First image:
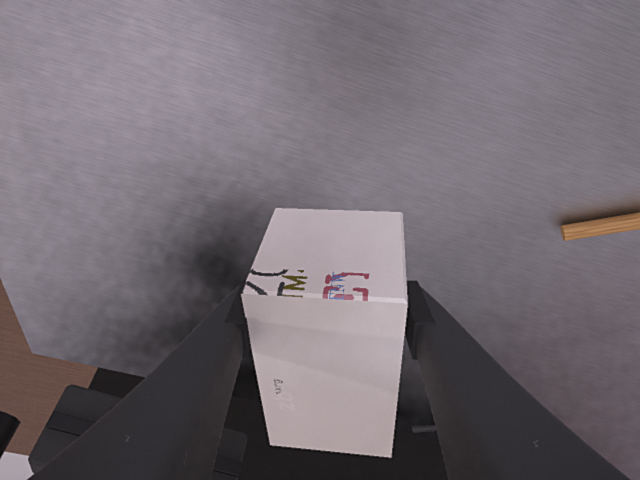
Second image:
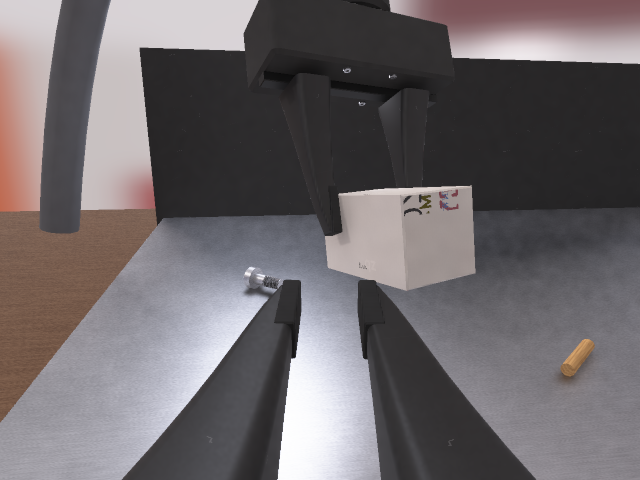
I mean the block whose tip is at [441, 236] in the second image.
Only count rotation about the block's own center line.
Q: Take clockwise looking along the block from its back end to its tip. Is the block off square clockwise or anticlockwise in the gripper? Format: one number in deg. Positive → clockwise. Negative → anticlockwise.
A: 6

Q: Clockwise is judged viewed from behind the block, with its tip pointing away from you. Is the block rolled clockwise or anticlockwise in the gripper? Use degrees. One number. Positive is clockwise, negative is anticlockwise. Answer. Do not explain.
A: 6

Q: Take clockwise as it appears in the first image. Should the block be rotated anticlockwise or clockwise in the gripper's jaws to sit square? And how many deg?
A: Anticlockwise, 6°

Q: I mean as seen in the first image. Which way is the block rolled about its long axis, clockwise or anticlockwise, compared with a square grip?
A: Clockwise

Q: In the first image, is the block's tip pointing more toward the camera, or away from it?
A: Away
